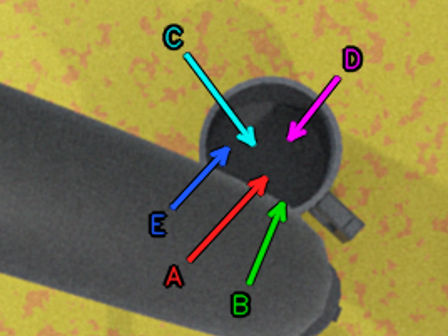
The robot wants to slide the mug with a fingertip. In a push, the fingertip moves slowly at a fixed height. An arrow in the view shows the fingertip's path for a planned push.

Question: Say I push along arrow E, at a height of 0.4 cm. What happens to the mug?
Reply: It slides, and turns clockwise by about 20° (seen from above).
